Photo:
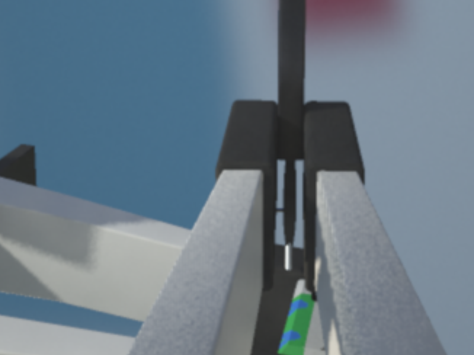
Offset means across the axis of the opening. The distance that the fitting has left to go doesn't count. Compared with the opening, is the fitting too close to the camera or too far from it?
Too far
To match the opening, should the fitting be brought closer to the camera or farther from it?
Closer
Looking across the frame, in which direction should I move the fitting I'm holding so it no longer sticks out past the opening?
To the right.
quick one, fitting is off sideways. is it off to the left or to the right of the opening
to the left
